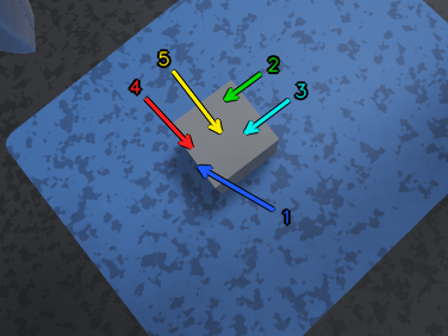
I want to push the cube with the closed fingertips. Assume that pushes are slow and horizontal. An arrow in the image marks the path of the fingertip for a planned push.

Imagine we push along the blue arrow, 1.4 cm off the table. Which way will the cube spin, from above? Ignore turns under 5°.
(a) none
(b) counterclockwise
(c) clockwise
c
